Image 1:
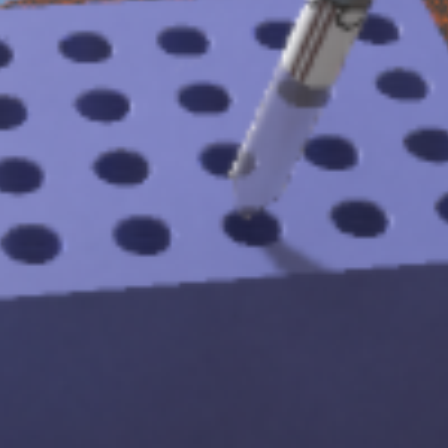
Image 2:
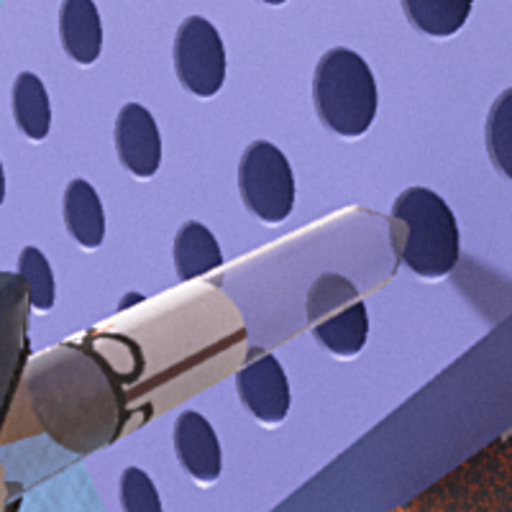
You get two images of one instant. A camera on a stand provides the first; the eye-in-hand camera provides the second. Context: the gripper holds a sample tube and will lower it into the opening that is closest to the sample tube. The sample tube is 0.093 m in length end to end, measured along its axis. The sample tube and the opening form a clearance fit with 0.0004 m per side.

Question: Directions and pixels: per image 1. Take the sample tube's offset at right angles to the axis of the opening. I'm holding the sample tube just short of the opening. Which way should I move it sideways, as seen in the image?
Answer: Right.
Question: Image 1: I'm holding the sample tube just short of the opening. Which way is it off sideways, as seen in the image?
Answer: Left.
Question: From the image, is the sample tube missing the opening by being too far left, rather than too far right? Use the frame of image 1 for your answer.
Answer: Yes
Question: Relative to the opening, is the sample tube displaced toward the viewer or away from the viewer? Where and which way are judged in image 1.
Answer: Away from the viewer
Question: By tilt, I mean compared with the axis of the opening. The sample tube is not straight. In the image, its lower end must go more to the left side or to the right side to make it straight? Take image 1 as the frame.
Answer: right
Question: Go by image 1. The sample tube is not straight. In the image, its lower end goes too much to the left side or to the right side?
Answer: left
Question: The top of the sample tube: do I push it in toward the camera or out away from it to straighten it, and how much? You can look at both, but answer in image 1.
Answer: Out away from the camera, 9 degrees
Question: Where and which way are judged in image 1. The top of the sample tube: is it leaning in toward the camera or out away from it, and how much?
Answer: In toward the camera, 9 degrees
